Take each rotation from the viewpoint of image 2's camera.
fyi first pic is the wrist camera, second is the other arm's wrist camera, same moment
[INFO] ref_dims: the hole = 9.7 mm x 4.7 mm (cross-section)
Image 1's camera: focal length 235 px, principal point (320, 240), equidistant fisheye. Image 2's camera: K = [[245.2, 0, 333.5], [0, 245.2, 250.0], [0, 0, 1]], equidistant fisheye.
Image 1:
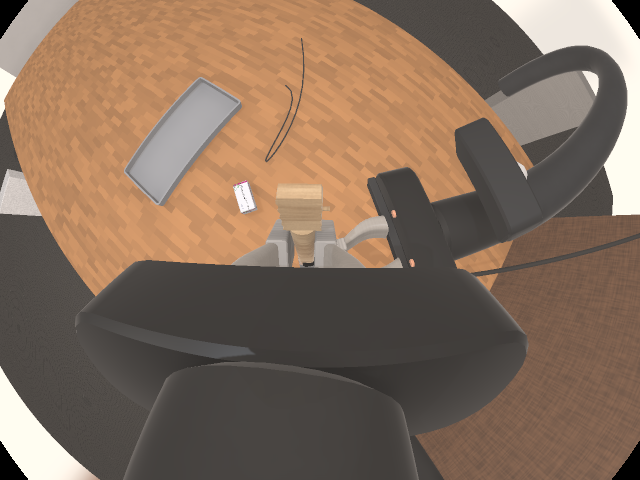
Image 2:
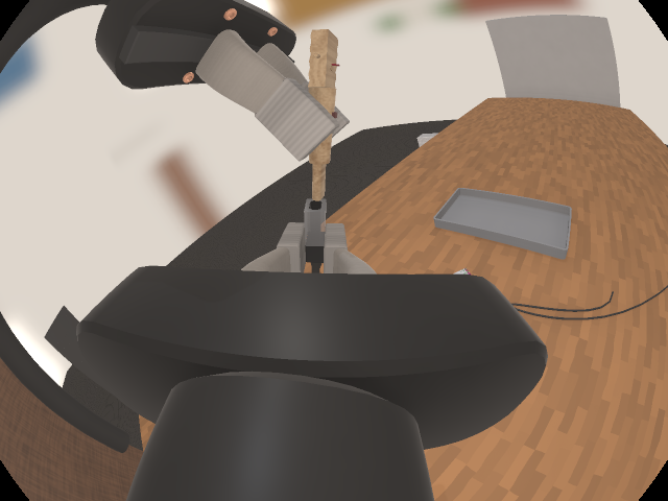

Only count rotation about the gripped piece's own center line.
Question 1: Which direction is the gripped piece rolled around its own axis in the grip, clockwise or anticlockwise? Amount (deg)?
0°
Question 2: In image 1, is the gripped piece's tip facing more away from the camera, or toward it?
away
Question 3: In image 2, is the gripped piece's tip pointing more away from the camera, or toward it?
away
